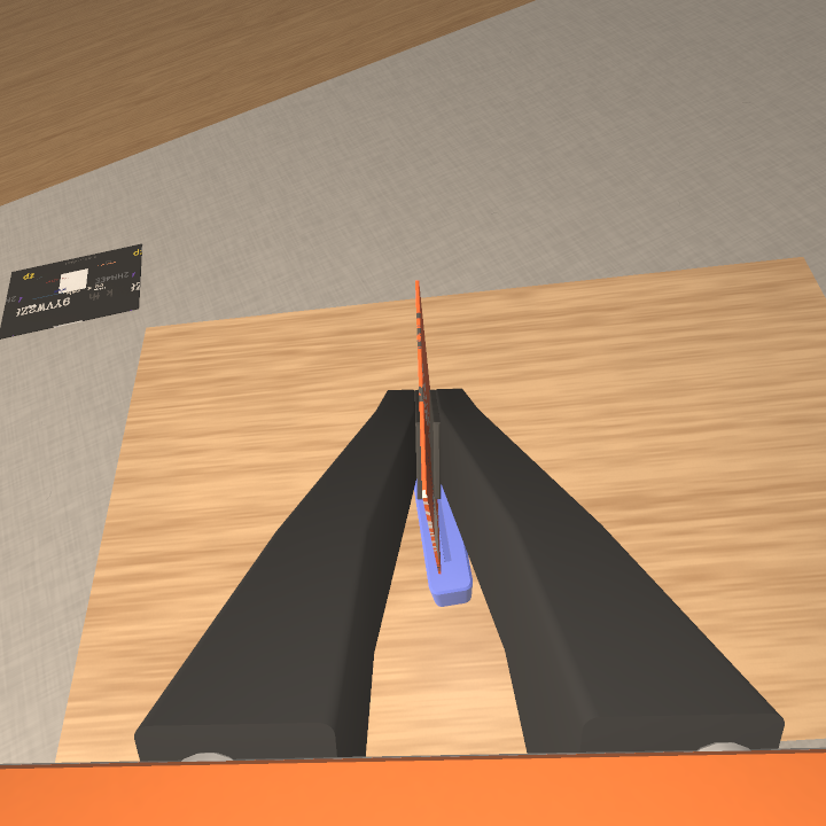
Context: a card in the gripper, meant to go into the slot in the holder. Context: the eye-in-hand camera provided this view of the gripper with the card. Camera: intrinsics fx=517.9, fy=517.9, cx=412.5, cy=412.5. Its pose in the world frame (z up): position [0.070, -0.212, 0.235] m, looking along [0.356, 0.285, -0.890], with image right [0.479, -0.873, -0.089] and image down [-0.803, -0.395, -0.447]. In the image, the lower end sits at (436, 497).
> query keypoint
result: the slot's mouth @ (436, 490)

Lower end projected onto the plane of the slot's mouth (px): (438, 508)

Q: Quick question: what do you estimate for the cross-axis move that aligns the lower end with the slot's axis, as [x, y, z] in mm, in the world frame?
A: [6.2, 4.2, 0.0]

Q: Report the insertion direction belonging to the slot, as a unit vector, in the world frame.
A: [0.00, 0.00, -1.00]
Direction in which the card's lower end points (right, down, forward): [0.08, 0.45, 0.89]
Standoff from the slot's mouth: 14.1 mm
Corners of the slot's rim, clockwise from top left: (422, 427), (428, 426), (451, 560), (444, 562)
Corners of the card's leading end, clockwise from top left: (432, 433), (434, 433), (441, 570), (438, 570)

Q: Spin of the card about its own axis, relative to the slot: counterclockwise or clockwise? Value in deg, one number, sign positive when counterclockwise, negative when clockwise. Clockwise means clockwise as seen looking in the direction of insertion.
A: -7

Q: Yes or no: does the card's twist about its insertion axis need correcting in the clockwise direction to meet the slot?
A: No

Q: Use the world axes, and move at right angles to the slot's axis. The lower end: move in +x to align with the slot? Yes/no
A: Yes
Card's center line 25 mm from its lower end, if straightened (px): (432, 474)

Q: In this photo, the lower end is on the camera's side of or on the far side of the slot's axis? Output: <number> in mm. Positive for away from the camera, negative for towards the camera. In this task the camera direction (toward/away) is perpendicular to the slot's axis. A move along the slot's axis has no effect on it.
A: -7.5
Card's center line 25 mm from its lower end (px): (433, 474)

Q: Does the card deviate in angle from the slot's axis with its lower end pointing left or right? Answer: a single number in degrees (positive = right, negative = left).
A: 0

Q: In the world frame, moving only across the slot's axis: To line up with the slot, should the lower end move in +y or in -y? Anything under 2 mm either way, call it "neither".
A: +y
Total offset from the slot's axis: 7.5 mm
